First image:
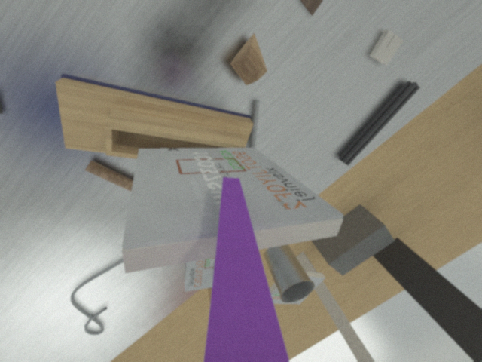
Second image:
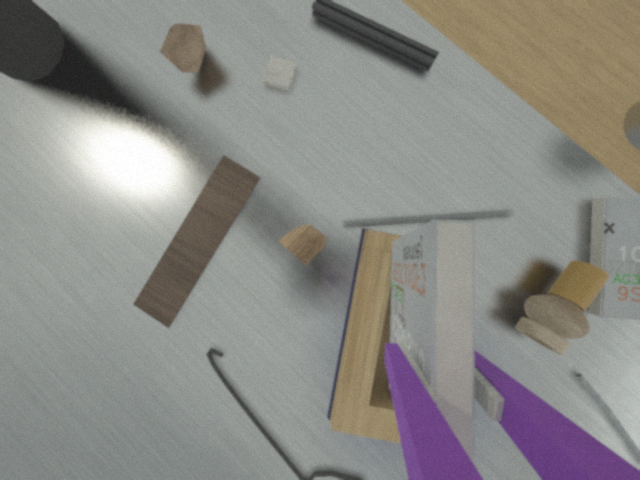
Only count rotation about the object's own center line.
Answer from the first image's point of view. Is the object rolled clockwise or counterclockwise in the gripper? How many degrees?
Clockwise, 3 deg

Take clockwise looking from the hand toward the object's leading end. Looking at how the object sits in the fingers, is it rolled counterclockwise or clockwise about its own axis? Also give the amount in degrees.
Clockwise, 3 deg

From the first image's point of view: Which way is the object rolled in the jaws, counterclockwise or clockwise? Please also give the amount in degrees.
Clockwise, 3 deg
